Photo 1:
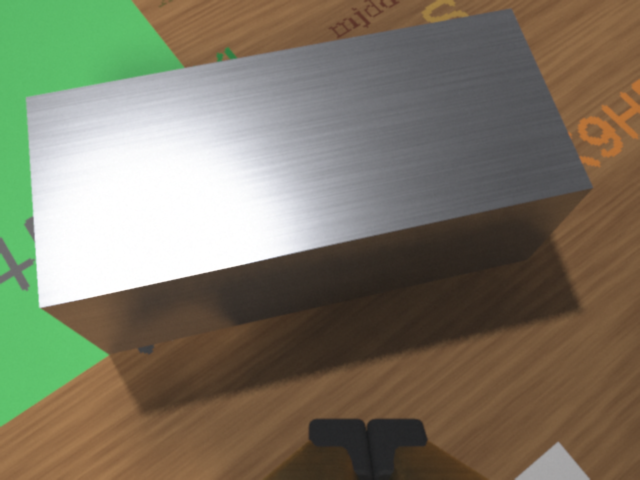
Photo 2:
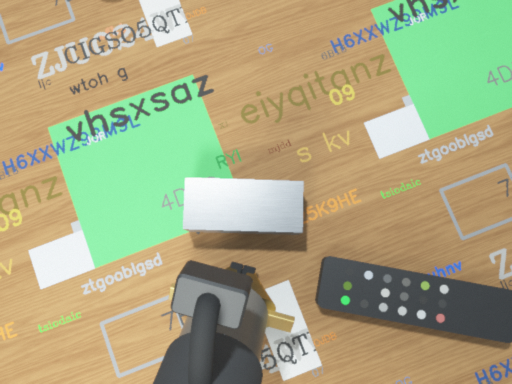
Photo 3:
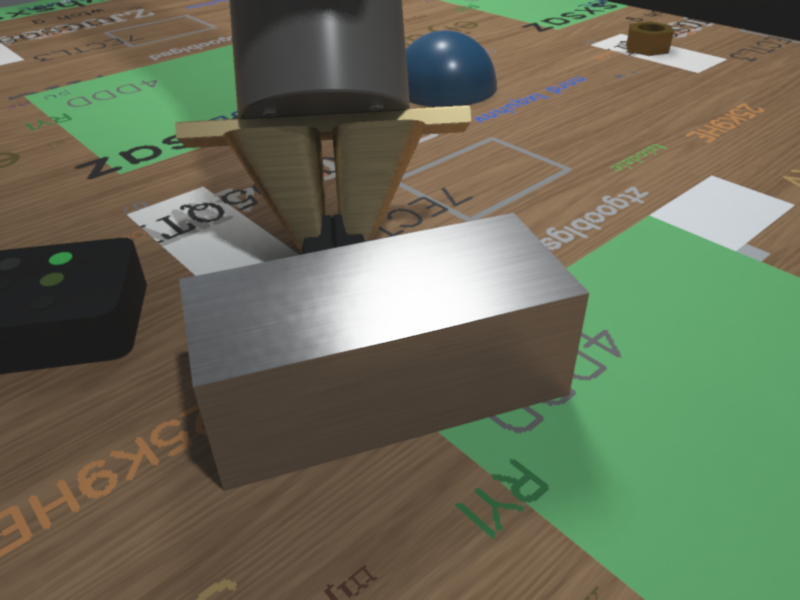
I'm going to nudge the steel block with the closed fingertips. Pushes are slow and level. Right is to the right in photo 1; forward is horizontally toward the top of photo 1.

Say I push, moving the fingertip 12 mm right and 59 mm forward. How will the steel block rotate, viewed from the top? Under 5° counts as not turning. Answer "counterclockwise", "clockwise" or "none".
counterclockwise
